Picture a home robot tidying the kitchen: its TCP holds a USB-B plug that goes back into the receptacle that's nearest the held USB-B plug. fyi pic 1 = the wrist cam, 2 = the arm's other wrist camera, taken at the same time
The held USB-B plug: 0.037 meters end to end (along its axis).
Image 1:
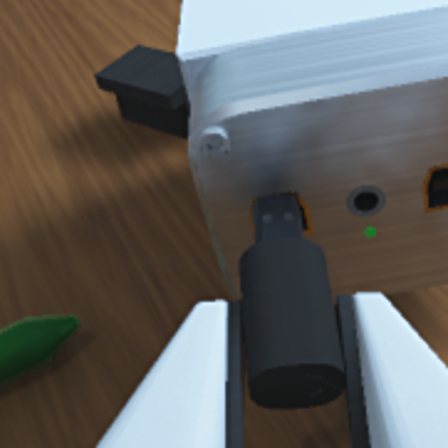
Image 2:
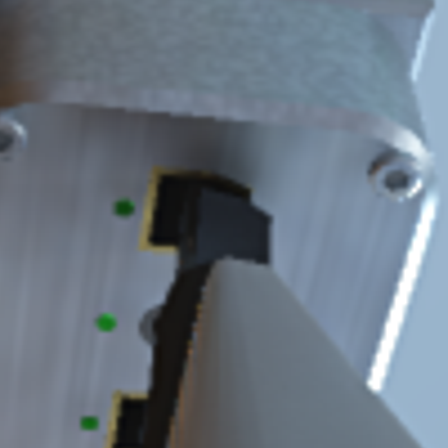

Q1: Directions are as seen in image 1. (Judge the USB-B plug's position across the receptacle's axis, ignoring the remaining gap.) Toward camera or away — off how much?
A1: 3 mm toward the camera.

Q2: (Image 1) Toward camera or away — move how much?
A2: 3 mm away from the camera.

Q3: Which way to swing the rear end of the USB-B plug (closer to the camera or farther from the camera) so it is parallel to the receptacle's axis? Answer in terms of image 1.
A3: closer

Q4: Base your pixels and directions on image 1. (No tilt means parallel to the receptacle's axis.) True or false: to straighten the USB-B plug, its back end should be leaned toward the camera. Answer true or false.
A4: true

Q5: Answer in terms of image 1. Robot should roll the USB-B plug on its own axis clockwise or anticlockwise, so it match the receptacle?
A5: anticlockwise

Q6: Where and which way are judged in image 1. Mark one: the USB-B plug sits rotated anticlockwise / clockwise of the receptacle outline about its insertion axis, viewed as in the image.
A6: clockwise

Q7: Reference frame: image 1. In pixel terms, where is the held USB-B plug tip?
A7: (275, 210)

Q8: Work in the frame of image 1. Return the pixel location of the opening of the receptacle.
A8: (279, 216)

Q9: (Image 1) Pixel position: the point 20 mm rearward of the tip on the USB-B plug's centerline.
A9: (286, 298)

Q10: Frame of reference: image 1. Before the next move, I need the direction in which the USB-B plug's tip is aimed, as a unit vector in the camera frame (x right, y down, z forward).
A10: [-0.09, -0.62, 0.78]

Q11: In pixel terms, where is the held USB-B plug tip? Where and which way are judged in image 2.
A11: (226, 226)

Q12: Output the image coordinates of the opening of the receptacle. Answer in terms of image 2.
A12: (195, 213)

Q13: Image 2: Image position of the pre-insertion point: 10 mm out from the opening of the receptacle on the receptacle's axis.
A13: (199, 284)

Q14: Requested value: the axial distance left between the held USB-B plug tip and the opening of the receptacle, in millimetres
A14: 2

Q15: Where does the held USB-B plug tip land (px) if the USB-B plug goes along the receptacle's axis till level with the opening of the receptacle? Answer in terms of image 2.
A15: (225, 214)

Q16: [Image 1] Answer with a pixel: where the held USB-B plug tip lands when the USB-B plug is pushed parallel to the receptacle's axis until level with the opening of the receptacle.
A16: (275, 203)
